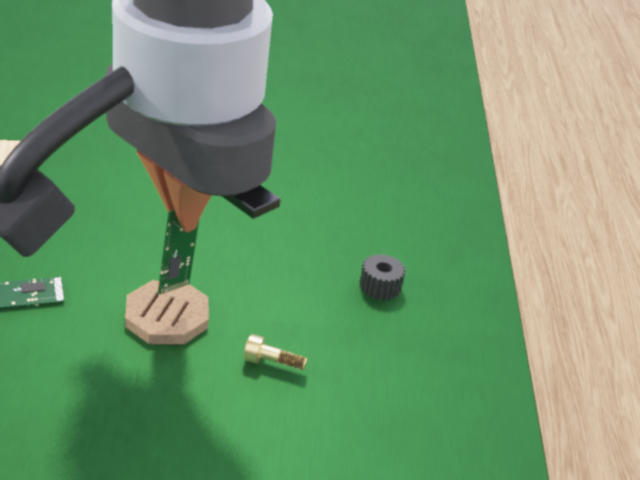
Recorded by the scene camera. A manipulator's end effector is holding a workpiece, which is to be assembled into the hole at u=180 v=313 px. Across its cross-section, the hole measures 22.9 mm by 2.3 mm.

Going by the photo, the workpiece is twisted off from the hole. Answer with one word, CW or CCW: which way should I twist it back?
CCW
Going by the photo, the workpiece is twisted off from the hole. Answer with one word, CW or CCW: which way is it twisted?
CW
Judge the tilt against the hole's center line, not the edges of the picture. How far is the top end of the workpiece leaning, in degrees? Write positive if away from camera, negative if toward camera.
+6°
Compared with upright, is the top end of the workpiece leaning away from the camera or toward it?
away
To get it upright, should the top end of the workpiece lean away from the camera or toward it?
toward
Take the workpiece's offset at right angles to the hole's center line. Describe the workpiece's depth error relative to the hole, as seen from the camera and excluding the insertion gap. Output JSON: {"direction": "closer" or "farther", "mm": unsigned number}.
{"direction": "farther", "mm": 2}
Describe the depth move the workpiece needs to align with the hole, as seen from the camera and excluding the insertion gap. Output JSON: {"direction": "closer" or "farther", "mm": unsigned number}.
{"direction": "closer", "mm": 2}
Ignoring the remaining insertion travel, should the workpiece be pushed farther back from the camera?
No.
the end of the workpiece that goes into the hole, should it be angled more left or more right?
right
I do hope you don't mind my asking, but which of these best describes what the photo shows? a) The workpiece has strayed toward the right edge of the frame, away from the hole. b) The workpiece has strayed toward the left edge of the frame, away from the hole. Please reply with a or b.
b
